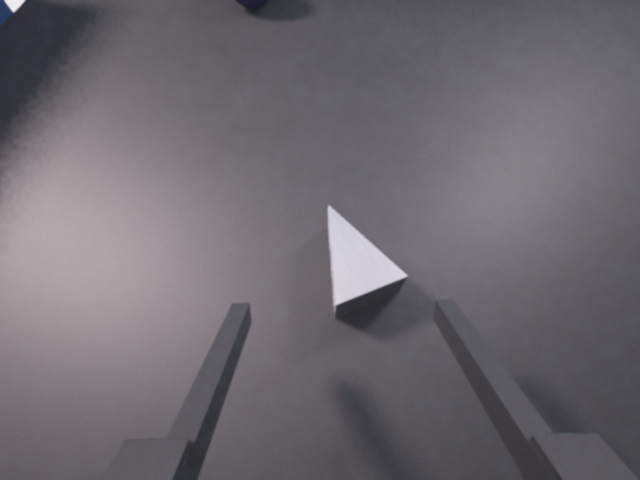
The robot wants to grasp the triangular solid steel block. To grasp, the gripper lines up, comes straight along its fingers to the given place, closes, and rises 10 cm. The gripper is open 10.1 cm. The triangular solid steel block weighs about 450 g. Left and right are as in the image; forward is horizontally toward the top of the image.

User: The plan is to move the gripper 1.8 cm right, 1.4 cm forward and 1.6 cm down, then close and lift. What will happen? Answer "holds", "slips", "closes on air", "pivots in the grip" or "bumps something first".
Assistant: closes on air

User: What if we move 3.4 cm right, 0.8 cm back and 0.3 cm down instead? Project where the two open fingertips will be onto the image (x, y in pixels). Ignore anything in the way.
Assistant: [312, 326] and [497, 323]

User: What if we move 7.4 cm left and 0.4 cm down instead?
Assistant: [122, 313] and [300, 310]

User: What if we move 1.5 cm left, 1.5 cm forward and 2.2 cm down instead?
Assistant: [237, 299] and [396, 296]

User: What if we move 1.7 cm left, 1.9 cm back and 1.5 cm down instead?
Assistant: [223, 353] and [402, 350]
